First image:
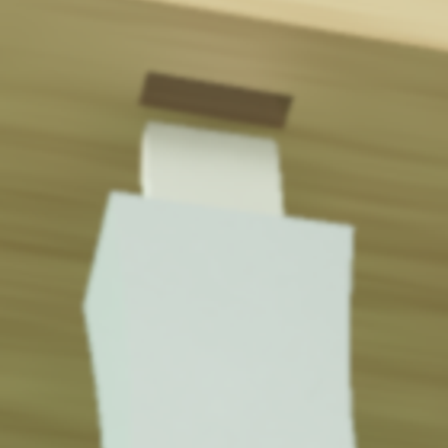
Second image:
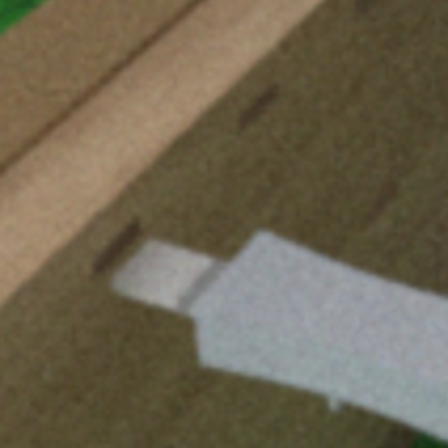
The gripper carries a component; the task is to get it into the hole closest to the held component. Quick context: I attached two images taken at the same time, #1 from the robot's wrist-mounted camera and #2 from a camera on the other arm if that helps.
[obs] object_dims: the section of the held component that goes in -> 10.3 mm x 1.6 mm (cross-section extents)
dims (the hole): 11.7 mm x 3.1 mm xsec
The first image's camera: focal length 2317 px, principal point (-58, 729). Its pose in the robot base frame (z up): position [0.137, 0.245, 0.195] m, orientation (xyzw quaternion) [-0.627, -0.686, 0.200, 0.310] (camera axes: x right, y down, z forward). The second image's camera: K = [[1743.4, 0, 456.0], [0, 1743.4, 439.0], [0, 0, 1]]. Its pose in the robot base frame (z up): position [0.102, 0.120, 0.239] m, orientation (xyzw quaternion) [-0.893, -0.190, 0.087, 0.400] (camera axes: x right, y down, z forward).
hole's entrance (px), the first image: (215, 100)
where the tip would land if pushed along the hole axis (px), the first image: (207, 125)
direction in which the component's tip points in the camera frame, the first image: [0.04, -0.76, 0.65]
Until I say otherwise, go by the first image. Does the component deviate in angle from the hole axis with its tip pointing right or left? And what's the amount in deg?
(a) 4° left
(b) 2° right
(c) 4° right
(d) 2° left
b
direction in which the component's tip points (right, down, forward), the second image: [-0.91, -0.30, 0.30]
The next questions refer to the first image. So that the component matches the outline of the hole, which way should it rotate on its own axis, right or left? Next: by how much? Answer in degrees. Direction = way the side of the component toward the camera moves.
right, 2°
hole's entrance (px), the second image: (117, 247)
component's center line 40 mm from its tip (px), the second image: (391, 348)
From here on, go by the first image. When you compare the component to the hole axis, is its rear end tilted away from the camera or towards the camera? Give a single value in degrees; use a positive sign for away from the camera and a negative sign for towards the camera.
+1
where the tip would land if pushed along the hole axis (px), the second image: (119, 260)
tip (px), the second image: (131, 264)
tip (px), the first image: (209, 139)
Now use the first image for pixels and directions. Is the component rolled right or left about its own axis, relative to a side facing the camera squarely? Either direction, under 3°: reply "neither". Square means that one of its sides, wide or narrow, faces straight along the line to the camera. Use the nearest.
right
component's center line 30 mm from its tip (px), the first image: (222, 394)
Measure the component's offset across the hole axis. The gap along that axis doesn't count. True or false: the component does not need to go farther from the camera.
True
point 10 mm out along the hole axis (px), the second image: (180, 264)
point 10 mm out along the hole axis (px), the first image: (223, 174)
